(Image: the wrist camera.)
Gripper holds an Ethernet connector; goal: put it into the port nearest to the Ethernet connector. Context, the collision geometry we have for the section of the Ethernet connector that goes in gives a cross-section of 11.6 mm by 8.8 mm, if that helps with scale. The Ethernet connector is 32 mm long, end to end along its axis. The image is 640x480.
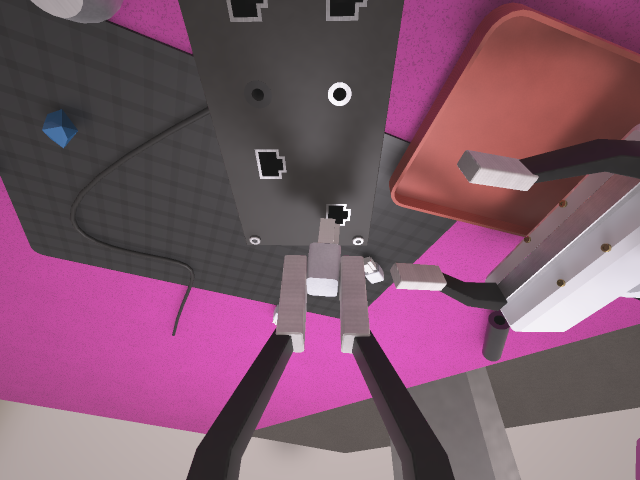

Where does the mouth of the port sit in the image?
(335, 215)
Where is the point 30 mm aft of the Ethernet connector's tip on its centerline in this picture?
(322, 283)
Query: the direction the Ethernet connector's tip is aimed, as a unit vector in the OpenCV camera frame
[0.09, -0.80, 0.60]
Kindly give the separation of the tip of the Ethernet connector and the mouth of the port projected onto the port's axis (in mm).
7.4 mm
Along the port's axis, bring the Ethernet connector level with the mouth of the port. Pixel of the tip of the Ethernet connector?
(327, 215)
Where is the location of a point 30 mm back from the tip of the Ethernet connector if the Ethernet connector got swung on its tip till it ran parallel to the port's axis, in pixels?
(327, 280)
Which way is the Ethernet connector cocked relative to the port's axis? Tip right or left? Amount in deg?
Right, 4 degrees
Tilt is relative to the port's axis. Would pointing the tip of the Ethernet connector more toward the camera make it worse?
Yes
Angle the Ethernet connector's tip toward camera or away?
away
